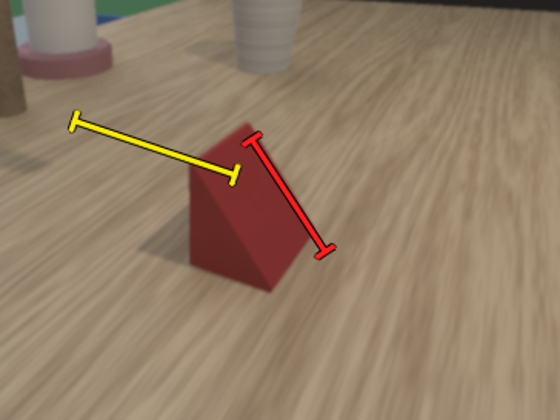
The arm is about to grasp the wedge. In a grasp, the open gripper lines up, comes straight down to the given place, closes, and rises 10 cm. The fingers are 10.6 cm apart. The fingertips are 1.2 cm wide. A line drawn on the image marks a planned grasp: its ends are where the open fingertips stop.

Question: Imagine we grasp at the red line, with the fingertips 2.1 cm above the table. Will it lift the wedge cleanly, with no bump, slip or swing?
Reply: No.
